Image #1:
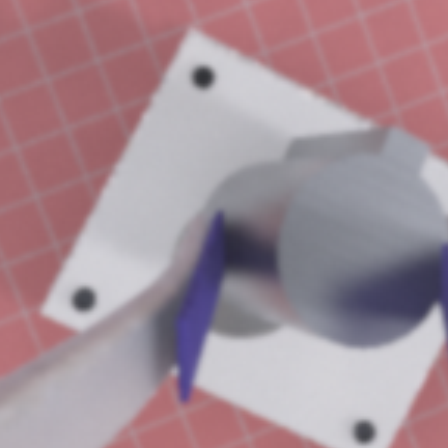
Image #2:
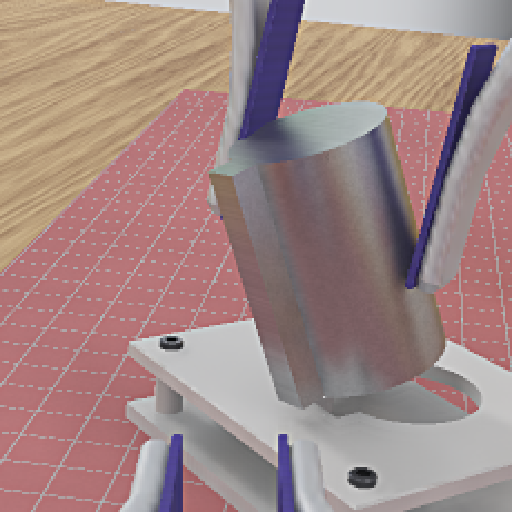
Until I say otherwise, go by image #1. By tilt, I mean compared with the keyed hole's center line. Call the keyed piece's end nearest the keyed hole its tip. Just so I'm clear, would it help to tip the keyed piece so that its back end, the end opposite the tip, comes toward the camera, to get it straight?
No
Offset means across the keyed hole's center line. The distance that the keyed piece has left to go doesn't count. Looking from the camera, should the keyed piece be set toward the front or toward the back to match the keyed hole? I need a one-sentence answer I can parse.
It should be set toward the back.
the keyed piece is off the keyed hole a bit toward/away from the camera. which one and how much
toward, 6 mm
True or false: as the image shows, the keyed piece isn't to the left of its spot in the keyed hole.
True
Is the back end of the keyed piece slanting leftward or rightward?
It slants rightward.
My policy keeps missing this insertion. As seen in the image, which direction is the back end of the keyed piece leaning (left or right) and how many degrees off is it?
Right, 17 degrees
